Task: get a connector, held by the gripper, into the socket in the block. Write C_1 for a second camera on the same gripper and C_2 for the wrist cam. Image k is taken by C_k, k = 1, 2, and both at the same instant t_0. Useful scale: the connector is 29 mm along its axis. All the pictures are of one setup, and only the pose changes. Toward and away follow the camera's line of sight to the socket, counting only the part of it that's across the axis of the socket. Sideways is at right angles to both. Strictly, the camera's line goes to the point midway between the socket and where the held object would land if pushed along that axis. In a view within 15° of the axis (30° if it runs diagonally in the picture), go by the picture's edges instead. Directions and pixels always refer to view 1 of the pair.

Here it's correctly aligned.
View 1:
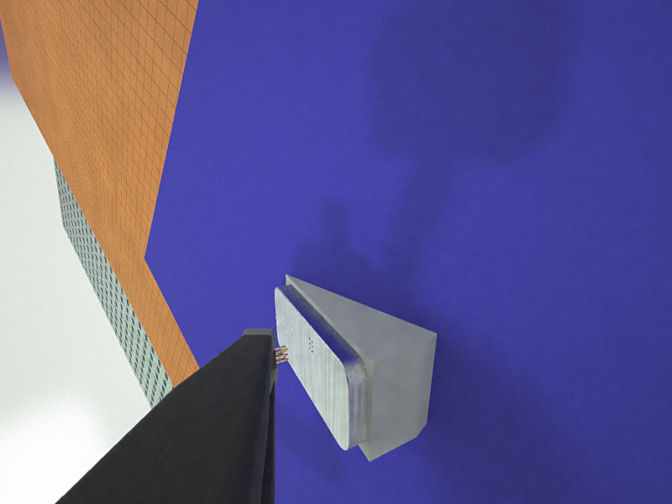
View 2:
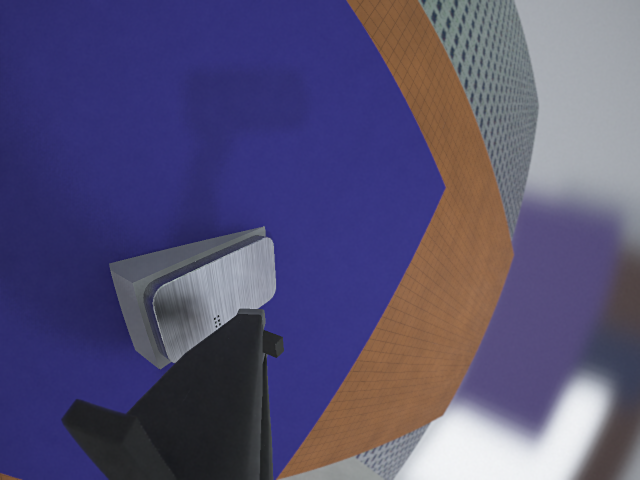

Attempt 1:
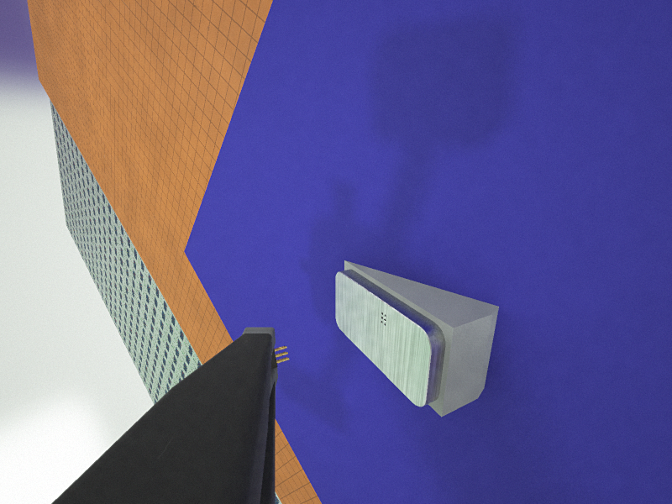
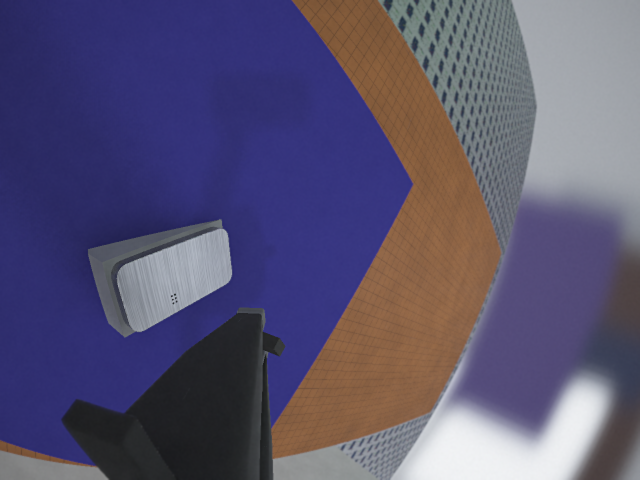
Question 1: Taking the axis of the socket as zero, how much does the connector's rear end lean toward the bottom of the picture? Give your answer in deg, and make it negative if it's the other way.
0
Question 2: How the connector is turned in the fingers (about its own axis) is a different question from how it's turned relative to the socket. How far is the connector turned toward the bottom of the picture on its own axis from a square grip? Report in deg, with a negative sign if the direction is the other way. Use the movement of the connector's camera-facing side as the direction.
-28
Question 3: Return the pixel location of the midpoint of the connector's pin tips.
(286, 352)

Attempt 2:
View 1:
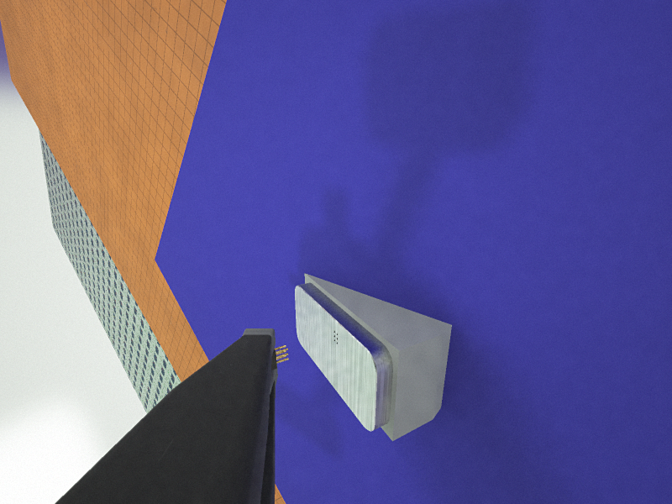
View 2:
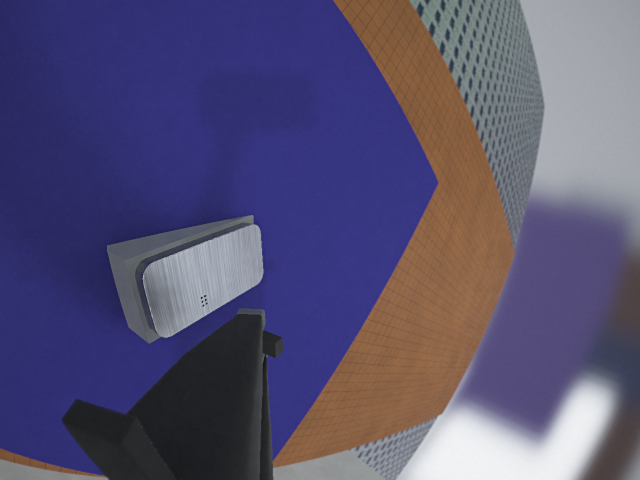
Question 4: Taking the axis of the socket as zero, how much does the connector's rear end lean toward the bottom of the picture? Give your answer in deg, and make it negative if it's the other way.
0
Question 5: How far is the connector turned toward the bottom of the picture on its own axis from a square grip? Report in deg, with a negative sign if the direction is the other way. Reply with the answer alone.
0
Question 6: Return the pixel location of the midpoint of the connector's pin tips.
(286, 352)

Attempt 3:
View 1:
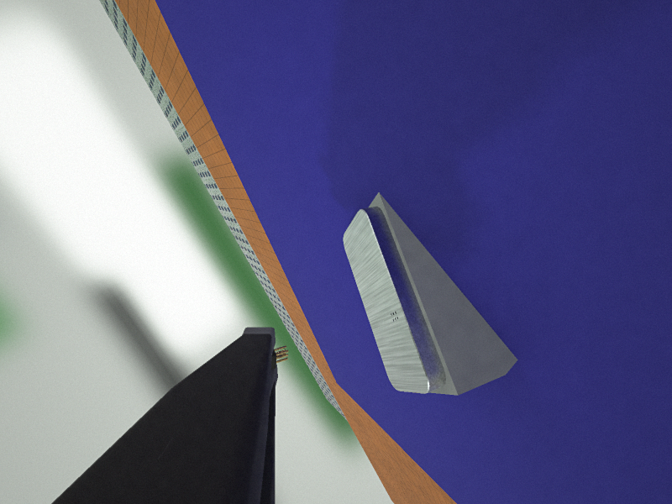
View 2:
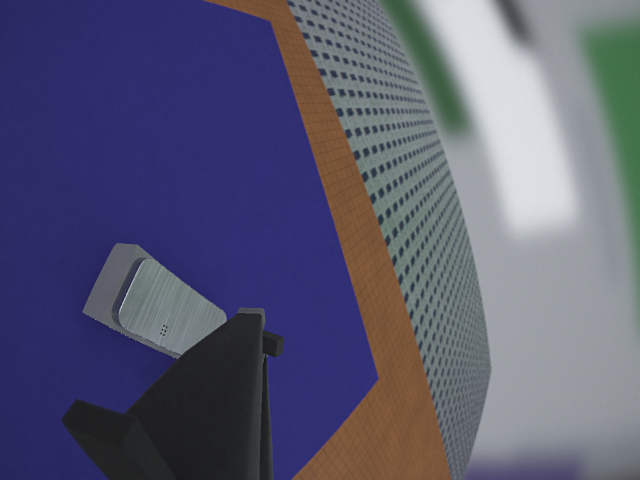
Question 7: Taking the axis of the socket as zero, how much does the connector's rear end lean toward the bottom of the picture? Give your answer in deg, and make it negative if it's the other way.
-1
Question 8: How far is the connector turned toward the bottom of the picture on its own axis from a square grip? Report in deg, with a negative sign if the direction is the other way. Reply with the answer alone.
16
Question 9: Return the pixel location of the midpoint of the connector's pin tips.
(286, 352)

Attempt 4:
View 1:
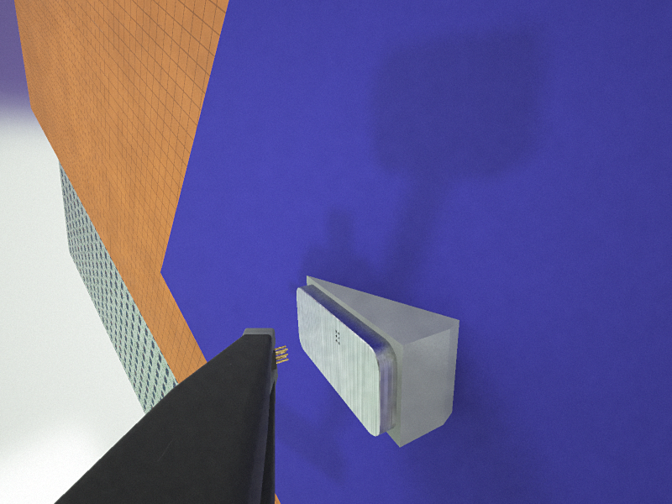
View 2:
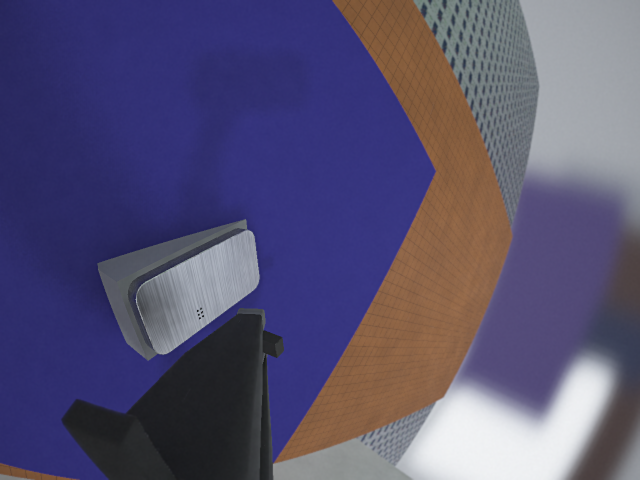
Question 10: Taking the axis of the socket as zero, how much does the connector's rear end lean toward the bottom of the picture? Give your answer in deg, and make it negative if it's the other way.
0
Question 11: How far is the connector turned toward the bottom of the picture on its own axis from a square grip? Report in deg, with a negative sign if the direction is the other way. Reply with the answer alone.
-4
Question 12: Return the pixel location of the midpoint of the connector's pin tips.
(286, 352)
